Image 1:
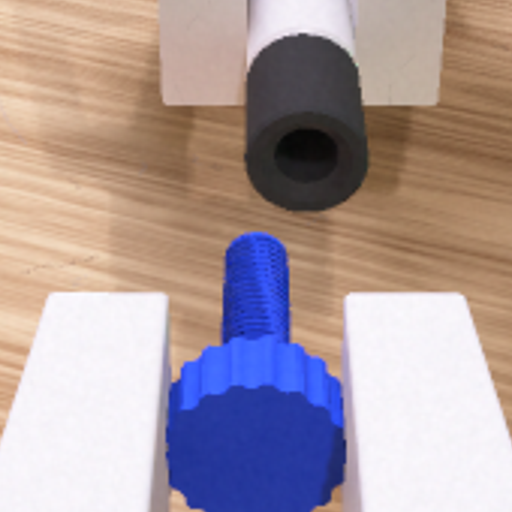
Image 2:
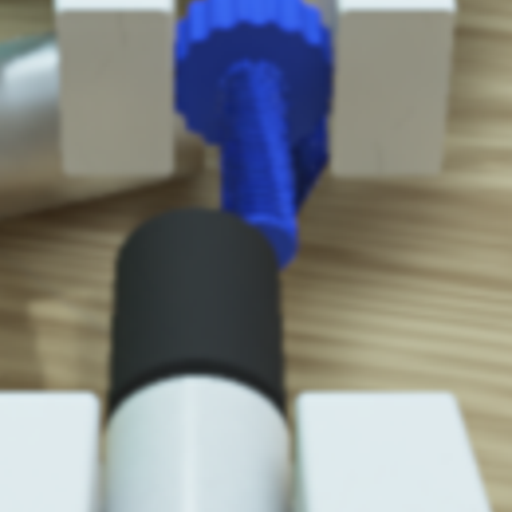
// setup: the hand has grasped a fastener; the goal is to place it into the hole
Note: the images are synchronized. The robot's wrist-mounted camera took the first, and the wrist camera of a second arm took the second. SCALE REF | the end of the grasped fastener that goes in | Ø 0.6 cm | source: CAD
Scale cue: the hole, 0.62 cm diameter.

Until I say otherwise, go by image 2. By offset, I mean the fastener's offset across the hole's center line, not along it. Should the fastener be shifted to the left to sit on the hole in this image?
Yes
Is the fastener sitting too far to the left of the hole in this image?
No
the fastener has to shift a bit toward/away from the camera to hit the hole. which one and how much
toward, 5 mm
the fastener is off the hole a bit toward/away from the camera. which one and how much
away, 5 mm
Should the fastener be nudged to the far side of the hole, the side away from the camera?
No
